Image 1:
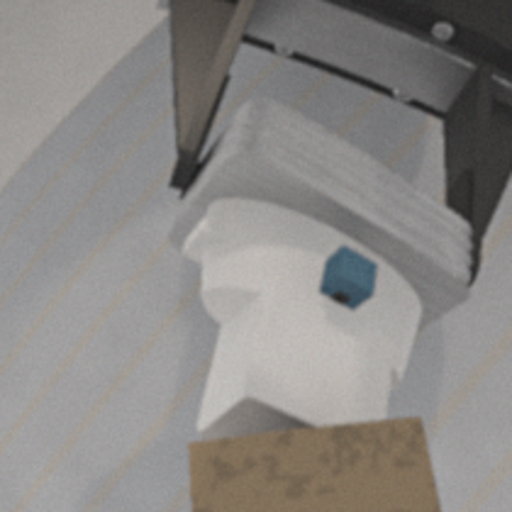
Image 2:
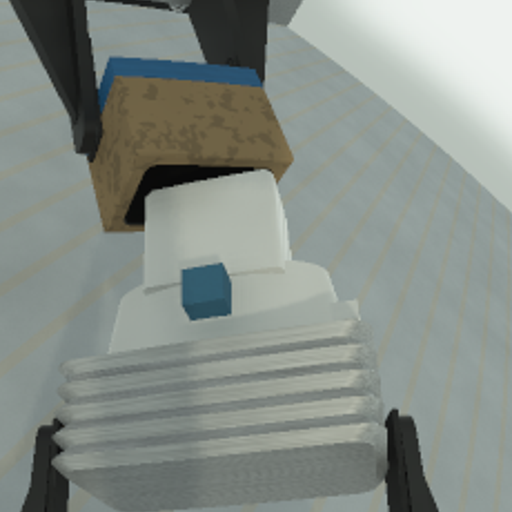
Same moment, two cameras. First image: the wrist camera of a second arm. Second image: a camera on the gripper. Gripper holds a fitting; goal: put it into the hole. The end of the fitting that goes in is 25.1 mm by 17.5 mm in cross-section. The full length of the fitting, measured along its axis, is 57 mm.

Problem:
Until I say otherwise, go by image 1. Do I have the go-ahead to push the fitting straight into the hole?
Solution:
No. Tilt the fitting's tail end 15° left, pivoting on its leading end. Turn it 35° clockwise, as seen from its tail end. Move the fitting 3 mm right and 2 mm to the far side. Then push it straight in.
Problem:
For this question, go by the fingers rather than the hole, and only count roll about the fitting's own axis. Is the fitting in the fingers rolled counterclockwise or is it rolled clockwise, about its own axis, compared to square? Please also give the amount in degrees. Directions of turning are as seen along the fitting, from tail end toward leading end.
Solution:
13° counterclockwise
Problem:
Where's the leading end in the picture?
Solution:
(286,444)
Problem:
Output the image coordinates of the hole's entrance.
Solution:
(307,469)
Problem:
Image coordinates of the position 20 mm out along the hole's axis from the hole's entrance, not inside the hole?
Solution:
(293,367)
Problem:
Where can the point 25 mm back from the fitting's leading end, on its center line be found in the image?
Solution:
(309,320)
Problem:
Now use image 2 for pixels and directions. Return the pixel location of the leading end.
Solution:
(218,206)
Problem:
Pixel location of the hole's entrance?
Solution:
(197,196)
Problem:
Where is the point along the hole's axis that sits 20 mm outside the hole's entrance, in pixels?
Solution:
(224,280)
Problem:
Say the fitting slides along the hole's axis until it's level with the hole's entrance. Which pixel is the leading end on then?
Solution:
(213,191)
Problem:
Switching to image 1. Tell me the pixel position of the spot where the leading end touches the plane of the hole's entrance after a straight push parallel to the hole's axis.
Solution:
(289,466)
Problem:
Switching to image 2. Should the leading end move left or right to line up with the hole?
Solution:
Left
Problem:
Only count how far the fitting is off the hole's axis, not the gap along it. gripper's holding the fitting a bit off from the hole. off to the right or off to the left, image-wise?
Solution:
to the right
